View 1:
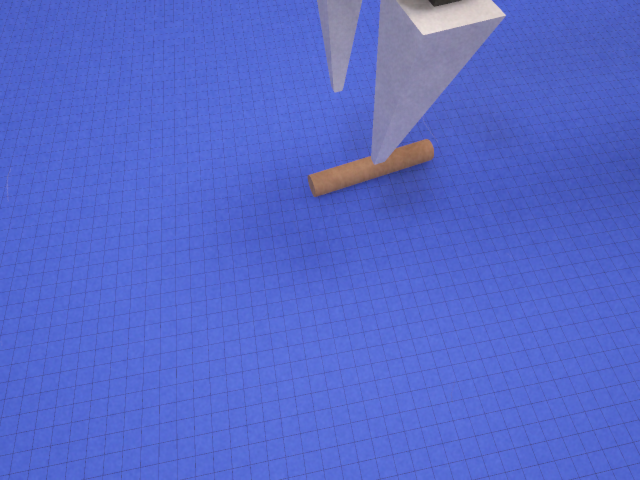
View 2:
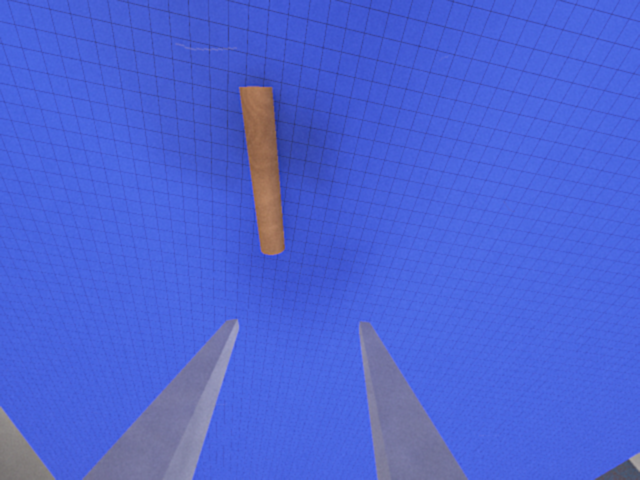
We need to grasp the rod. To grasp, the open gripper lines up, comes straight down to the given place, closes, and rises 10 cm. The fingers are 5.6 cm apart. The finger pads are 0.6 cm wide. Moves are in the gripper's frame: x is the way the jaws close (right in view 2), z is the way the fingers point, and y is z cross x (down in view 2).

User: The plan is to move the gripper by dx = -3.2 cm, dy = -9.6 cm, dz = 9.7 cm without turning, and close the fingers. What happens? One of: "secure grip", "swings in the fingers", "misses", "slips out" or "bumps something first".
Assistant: secure grip
